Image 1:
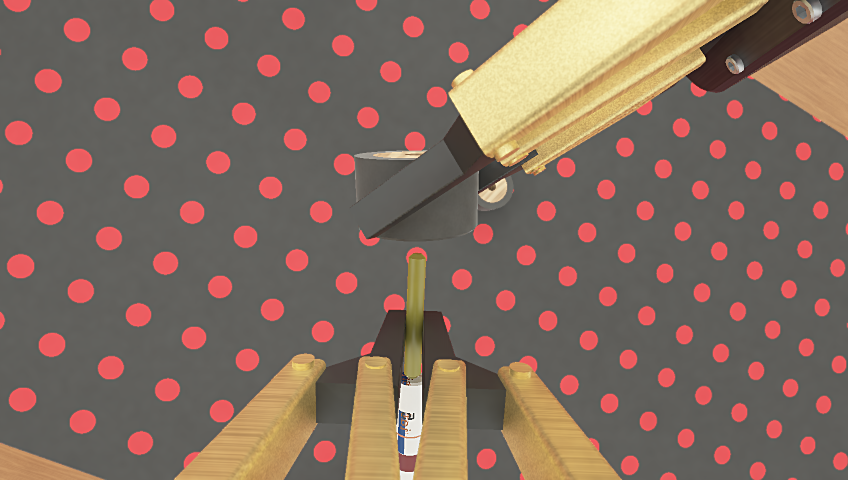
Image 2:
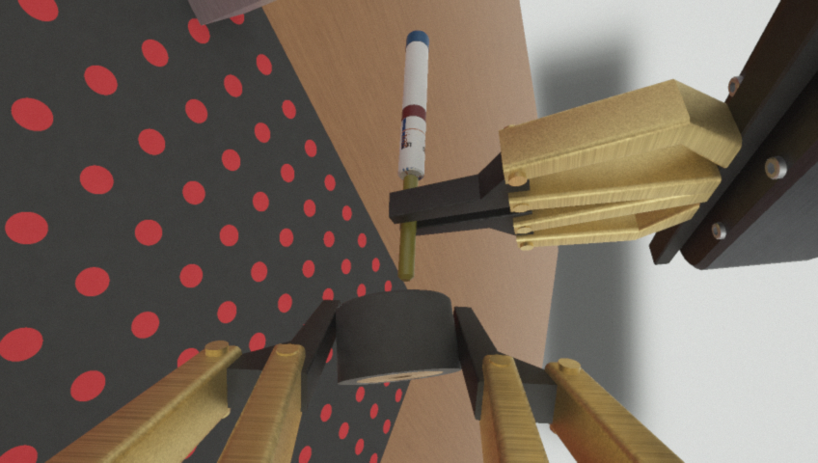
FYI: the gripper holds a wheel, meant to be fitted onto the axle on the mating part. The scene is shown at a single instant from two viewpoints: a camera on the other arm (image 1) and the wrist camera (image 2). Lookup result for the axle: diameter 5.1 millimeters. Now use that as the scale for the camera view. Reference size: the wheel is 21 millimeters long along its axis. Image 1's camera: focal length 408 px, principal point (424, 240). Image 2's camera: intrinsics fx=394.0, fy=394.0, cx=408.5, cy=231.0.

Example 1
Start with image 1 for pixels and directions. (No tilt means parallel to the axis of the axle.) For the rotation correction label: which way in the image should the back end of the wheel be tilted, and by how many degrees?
Right, 3°

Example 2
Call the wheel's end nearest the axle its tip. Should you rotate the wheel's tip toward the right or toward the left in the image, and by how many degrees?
Toward the left, 3°

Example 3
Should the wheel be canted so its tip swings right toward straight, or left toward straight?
Left

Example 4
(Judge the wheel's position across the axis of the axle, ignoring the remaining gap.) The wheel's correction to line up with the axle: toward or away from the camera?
Toward

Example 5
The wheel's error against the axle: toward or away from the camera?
Away

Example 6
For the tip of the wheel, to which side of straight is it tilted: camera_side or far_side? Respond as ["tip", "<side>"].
["tip", "far_side"]

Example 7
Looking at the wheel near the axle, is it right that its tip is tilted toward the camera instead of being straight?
No
